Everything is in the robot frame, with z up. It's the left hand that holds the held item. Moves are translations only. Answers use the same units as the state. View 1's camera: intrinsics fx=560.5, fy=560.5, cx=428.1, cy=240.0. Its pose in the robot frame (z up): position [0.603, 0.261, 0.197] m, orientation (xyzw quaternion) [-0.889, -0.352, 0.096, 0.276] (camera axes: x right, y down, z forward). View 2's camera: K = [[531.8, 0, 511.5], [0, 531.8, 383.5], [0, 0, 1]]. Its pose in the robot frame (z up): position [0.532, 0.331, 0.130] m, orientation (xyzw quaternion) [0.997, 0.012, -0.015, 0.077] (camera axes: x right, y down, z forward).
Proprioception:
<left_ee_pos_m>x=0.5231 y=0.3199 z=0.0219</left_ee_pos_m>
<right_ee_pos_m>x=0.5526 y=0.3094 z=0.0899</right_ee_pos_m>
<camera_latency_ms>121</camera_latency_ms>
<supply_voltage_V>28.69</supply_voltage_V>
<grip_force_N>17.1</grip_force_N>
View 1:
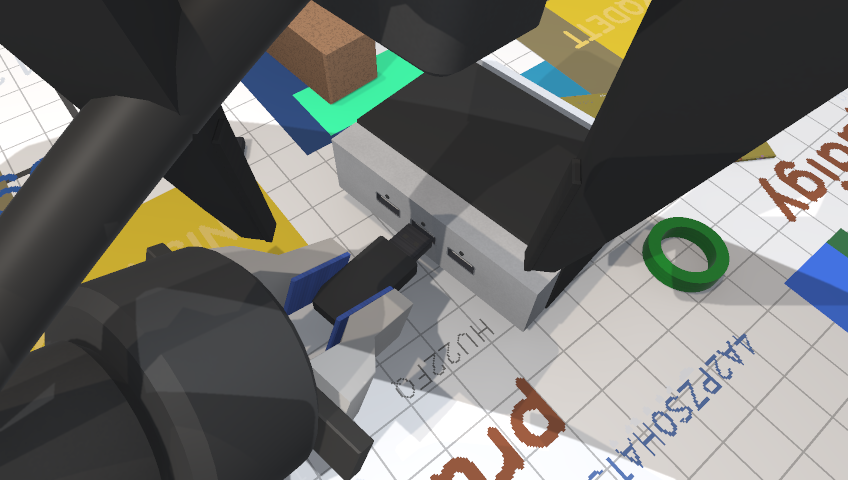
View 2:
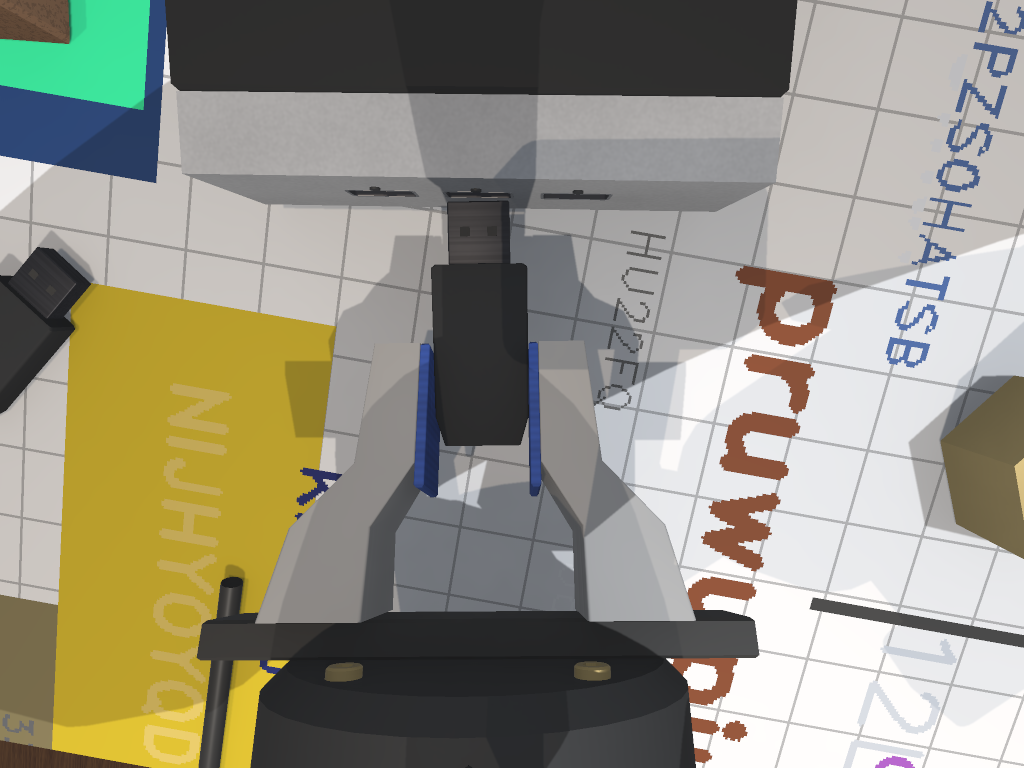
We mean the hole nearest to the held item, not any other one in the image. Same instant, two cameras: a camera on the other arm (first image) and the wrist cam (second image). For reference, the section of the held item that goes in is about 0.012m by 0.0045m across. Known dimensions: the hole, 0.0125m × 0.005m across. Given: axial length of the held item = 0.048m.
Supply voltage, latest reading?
28.69 V
